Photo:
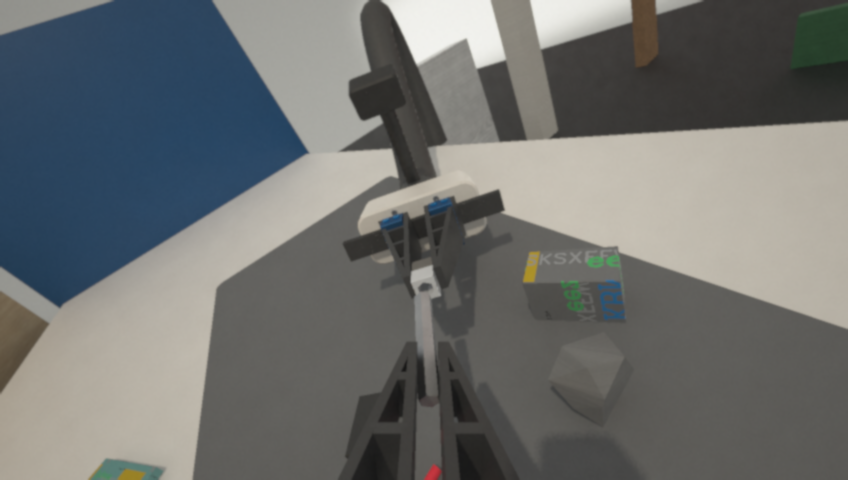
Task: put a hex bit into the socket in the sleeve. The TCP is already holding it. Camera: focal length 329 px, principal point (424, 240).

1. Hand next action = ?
Tilt the hex bit's tail end 3.1° left and 8.1° closer to the camera, pivoting on its tip. Twist it 3.1° counterclockwise, as seen from its tail end. Move the hex bit 1.5 mm right. Then slide it straight in.
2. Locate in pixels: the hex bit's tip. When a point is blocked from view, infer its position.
(422, 297)
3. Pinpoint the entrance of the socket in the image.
(425, 289)
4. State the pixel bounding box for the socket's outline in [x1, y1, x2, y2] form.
[417, 282, 434, 296]
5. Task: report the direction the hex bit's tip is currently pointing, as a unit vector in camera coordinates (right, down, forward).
[-0.05, -0.52, 0.85]
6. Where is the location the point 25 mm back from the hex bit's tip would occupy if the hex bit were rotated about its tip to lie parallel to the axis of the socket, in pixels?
(422, 329)
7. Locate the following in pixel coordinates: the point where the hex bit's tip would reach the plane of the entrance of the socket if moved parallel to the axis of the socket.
(423, 288)
